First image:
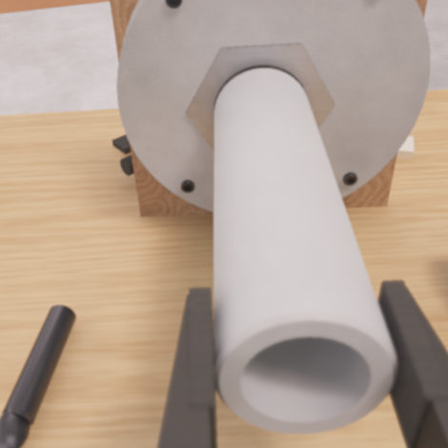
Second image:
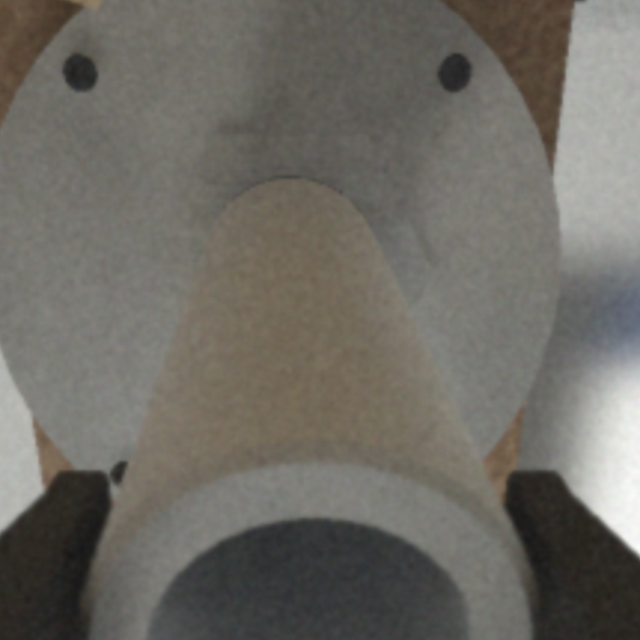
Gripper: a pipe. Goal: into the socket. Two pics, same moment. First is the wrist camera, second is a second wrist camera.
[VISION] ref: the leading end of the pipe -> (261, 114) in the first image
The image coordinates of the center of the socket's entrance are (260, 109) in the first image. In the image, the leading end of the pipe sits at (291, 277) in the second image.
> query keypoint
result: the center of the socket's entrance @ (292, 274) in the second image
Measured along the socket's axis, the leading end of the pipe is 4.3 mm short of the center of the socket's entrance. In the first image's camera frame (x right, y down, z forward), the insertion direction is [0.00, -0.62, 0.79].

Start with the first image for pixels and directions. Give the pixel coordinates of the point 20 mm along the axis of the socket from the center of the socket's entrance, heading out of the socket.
(264, 132)
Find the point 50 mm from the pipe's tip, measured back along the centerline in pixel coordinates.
(271, 174)
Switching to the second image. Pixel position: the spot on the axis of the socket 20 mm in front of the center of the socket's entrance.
(290, 290)
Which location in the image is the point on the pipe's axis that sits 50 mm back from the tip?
(295, 346)
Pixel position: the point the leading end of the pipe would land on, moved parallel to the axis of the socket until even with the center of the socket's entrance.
(291, 274)
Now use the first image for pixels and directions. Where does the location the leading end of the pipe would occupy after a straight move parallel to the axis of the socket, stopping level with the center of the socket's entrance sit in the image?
(260, 109)
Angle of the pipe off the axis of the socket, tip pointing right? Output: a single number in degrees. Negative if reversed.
+1
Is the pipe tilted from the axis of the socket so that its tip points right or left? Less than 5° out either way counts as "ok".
ok
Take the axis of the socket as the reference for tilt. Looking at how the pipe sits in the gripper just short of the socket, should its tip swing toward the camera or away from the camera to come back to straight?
Its tip should swing 4° toward the camera.
